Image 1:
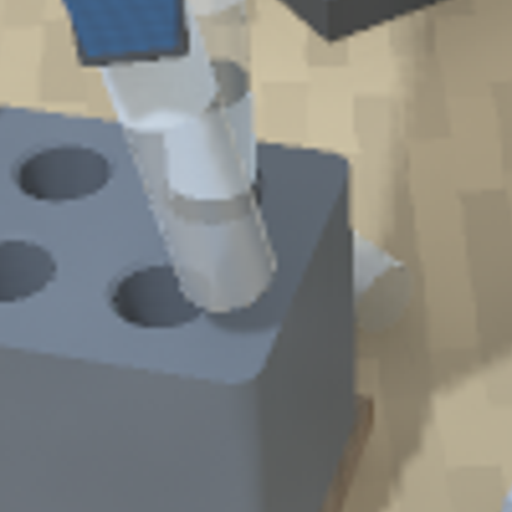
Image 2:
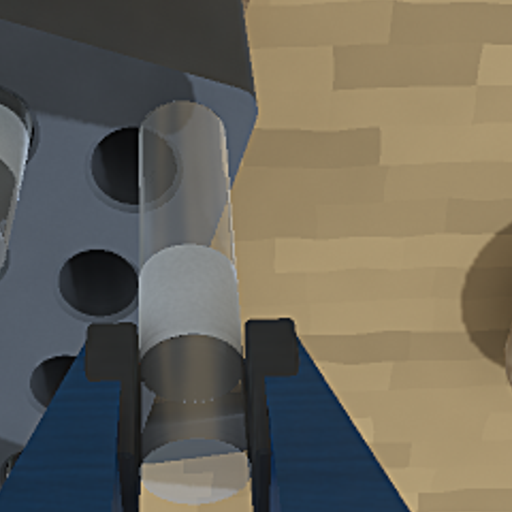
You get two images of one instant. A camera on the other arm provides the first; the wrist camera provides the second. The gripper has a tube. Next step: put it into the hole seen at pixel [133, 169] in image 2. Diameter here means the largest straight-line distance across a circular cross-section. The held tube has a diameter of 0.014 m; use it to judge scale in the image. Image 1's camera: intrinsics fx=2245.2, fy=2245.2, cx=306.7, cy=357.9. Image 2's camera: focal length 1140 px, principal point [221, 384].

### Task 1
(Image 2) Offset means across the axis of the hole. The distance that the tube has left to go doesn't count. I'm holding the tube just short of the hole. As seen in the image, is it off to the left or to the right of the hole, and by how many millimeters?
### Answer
To the right, 8 mm
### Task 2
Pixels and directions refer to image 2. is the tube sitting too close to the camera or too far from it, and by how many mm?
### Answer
too close to the camera, 11 mm
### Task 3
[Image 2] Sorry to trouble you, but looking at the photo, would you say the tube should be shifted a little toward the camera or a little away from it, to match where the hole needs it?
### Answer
away
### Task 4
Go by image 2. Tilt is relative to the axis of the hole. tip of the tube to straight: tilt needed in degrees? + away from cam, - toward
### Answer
+12°
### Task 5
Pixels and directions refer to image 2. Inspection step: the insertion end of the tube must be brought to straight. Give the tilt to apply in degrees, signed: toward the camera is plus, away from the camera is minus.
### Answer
-12°
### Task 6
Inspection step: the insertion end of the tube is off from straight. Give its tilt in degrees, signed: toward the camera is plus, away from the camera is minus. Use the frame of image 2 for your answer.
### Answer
12°
